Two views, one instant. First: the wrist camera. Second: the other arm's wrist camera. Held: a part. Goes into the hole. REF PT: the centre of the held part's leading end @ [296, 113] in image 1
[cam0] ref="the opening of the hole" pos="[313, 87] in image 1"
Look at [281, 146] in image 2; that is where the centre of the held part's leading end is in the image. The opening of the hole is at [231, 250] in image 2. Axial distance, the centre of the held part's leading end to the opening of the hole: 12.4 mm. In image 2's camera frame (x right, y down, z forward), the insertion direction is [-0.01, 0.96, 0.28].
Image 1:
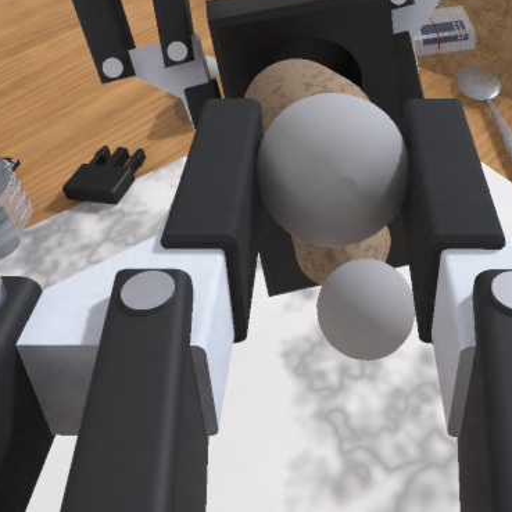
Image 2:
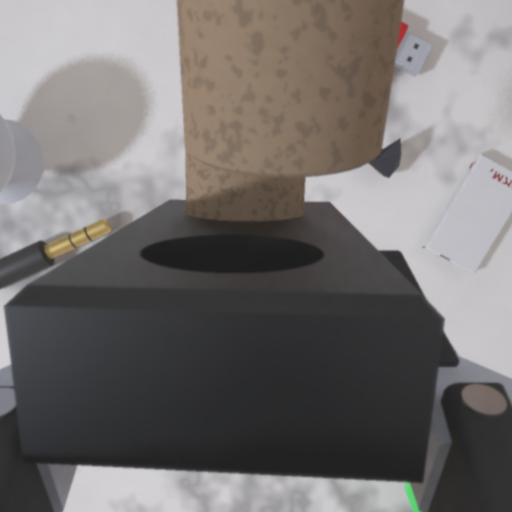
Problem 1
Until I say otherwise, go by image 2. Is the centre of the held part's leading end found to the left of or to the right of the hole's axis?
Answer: right
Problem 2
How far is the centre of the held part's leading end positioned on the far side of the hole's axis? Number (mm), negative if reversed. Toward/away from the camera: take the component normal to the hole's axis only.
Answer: -0.5
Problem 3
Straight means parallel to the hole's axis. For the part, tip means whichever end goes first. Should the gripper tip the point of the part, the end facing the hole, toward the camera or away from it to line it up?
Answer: Toward the camera
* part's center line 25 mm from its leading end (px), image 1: [310, 134]
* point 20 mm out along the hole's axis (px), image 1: [330, 124]
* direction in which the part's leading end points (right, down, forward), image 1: [-0.14, -0.18, 0.97]
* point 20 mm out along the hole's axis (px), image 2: [233, 75]
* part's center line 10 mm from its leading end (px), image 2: [286, 50]
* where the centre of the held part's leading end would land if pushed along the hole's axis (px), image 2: [278, 252]
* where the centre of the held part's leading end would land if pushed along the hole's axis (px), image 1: [288, 90]
